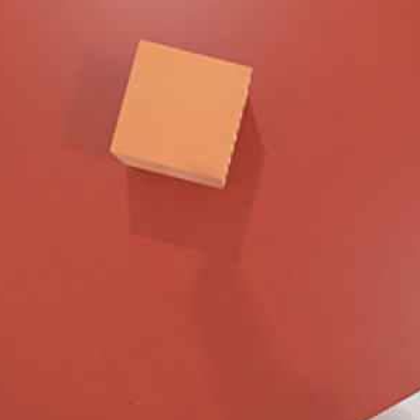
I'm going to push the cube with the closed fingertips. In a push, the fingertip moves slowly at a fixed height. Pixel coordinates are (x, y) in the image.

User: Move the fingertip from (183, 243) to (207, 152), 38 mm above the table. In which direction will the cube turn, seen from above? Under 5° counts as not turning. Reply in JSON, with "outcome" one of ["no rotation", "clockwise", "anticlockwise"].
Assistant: {"outcome": "anticlockwise"}
